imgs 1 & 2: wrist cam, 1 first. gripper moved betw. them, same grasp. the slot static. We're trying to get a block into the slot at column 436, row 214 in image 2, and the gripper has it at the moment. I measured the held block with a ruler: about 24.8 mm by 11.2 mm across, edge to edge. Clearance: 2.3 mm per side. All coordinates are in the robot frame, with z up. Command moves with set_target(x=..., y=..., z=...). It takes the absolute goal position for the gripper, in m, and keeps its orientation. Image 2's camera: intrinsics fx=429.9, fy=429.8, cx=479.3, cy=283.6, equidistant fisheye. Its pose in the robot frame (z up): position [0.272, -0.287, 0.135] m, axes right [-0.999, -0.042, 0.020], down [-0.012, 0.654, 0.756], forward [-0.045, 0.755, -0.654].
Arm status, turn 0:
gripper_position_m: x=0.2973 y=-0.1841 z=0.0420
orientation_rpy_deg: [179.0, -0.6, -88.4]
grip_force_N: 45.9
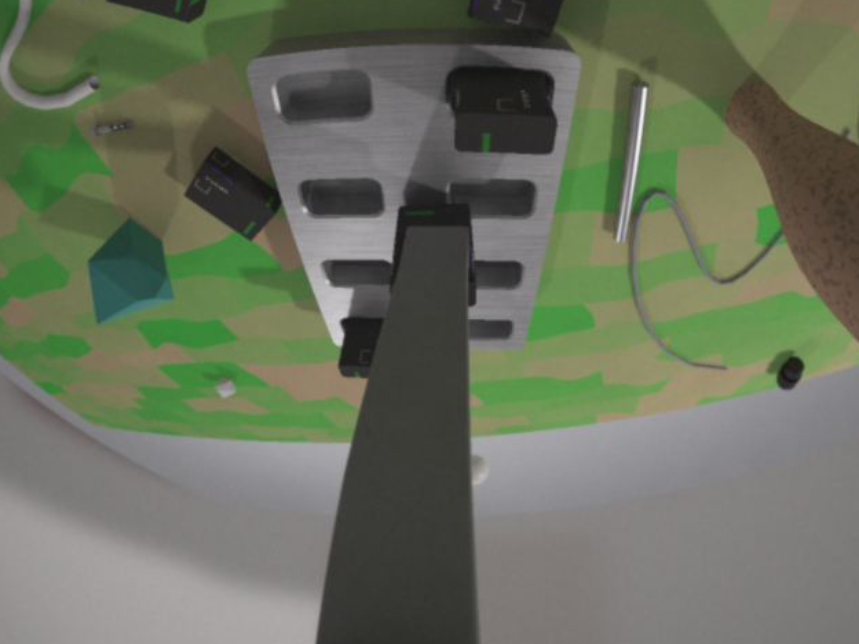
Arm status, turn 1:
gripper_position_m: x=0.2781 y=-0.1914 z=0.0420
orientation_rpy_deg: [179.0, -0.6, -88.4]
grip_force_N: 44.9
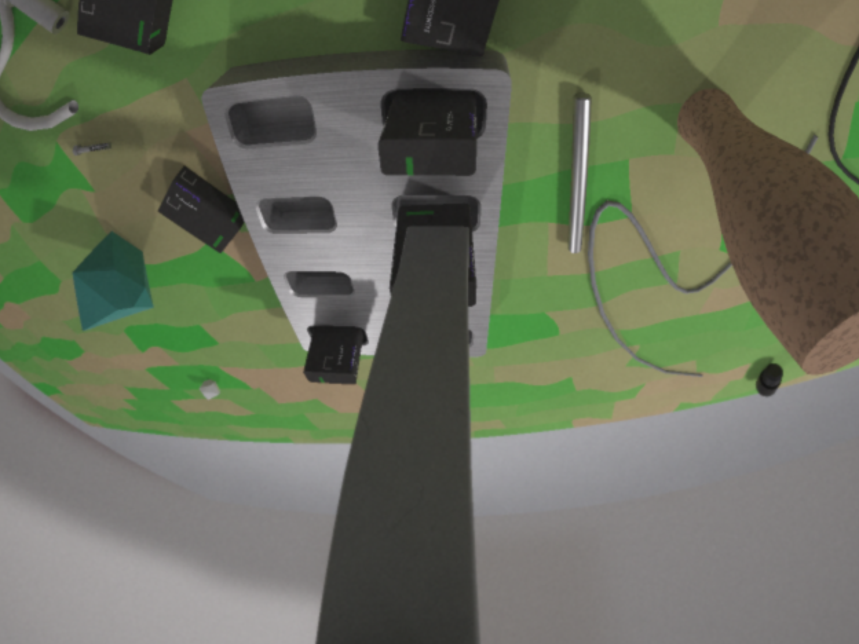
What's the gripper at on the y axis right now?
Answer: -0.1914
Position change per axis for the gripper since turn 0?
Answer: x=-0.0192 y=-0.0073 z=0.0000
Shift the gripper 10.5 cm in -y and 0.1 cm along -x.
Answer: set_target(x=0.2771, y=-0.2964, z=0.0420)
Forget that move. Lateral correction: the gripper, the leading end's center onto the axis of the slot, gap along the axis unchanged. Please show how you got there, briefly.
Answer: Now at x=0.2781 y=-0.1914 z=0.0420
Move by x=-0.0004 y=0.0011 z=0.0000
x: 0.2781 - 0.0004 = 0.2777
y: -0.1914 + 0.0011 = -0.1903
z: 0.0420 + 0.0000 = 0.0420
Final answer: set_target(x=0.2777, y=-0.1903, z=0.0420)
